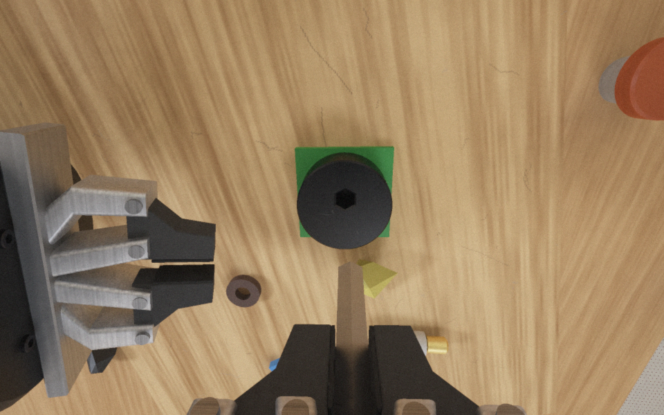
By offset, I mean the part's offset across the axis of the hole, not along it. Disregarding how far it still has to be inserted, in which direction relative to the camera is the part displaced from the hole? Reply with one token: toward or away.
away
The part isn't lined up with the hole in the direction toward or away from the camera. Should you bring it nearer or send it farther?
Nearer
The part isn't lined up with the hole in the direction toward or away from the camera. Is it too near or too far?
Too far
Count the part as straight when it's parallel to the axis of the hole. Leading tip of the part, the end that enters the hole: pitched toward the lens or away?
Toward the lens
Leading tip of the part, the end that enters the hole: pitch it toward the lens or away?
Away
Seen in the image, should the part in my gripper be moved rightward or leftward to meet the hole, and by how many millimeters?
Leftward, 1 mm
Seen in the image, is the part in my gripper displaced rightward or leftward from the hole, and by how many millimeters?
Rightward, 1 mm
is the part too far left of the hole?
no
